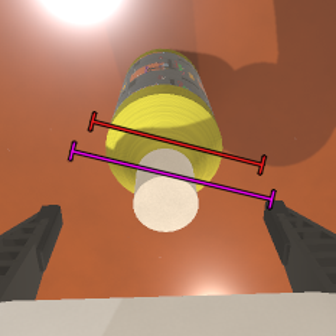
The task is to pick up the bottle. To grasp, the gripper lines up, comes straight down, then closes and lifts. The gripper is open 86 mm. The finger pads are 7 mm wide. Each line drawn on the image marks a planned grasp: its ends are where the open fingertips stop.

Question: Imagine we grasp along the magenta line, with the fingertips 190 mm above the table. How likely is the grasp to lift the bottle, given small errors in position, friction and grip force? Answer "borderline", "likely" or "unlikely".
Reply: unlikely
